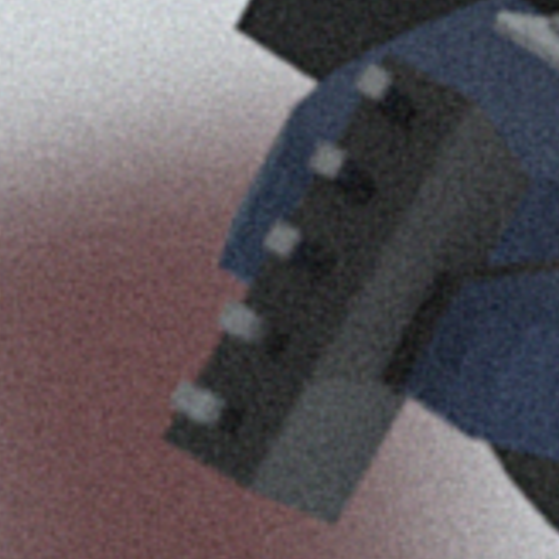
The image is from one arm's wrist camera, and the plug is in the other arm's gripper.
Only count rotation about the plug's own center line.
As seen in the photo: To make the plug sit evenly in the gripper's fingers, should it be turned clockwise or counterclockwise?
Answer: Clockwise

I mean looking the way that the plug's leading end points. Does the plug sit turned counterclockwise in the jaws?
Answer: No

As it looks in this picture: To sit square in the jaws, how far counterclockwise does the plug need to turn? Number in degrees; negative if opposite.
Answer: -5

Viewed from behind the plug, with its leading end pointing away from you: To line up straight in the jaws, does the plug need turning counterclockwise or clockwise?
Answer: Counterclockwise
